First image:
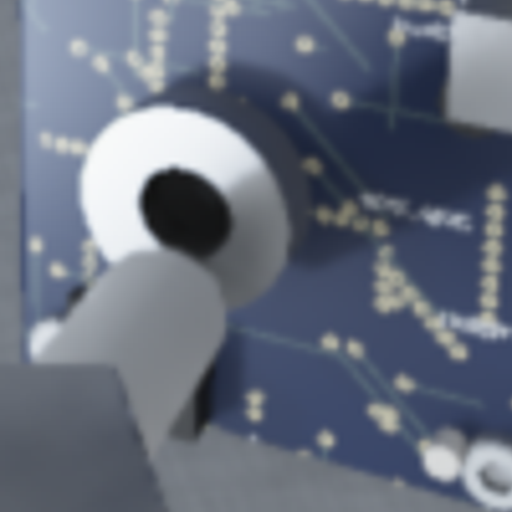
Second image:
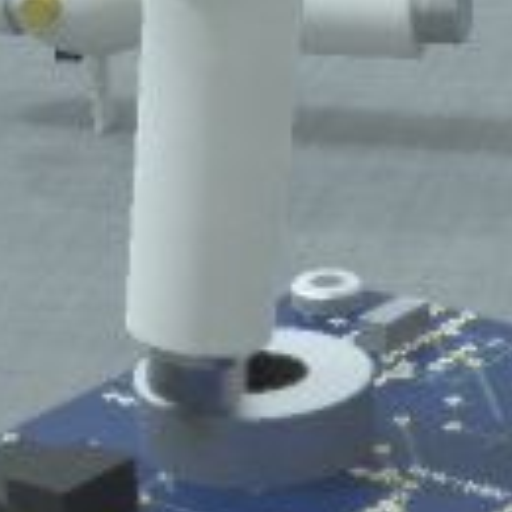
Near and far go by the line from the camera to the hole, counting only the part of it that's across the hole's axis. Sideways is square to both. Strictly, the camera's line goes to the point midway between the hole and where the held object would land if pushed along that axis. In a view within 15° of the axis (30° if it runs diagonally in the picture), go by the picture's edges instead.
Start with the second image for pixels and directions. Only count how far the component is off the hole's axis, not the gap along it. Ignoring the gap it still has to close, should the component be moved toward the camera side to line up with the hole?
No

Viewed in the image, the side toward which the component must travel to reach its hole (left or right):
Right

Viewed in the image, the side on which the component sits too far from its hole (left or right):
Left

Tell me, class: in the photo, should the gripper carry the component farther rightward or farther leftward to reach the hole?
It should carry it farther rightward.

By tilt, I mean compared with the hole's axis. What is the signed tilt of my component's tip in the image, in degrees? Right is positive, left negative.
-8°

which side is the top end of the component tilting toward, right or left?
right

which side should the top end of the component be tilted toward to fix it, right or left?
left
